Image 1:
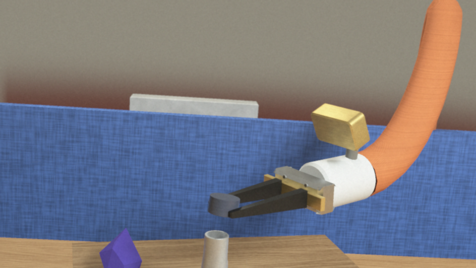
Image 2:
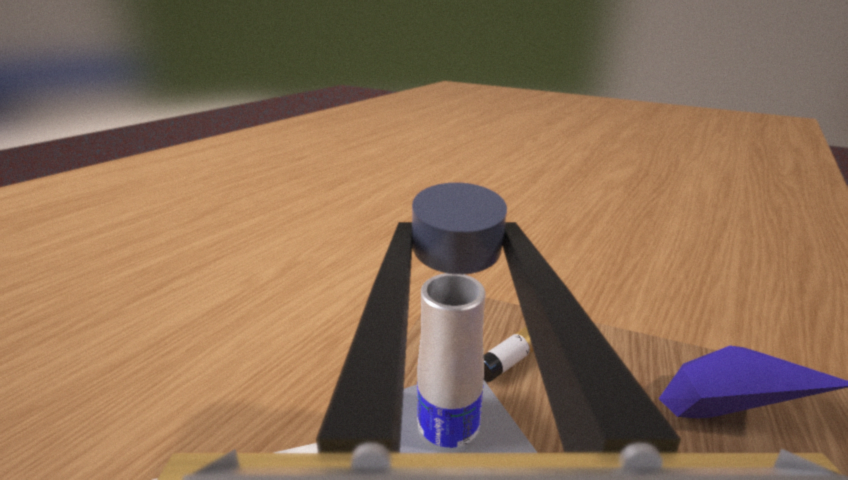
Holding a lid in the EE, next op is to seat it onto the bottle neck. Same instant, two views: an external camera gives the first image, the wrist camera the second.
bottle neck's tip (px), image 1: [216, 234]
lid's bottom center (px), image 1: [222, 213]
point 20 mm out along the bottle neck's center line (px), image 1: [218, 215]
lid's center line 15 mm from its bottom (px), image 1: [224, 198]
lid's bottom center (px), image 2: [456, 246]
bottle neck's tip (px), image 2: [453, 289]
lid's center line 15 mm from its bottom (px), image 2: [459, 208]
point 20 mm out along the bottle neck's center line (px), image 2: [454, 242]
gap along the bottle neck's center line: 21 mm
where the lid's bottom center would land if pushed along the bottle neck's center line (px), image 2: [455, 298]
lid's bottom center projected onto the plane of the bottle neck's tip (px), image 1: [220, 233]

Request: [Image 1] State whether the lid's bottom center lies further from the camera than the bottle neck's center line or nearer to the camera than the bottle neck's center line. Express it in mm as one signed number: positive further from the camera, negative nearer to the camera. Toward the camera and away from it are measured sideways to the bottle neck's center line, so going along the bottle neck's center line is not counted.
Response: 4

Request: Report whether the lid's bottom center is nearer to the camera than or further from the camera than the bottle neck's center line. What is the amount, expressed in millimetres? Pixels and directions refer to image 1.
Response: further, 4 mm

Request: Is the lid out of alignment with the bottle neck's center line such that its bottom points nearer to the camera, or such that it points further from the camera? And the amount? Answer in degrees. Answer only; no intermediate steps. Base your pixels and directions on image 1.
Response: nearer, 5°

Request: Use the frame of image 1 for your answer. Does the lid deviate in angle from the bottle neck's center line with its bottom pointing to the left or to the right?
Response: left

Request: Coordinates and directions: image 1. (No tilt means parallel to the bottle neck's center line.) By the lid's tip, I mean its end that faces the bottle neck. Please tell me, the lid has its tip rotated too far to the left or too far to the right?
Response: Too far to the left.

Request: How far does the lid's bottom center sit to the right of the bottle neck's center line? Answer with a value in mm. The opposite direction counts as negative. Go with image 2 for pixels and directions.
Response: 1

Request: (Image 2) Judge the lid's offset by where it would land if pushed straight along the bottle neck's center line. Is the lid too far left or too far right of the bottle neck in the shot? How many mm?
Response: Right, 1 mm
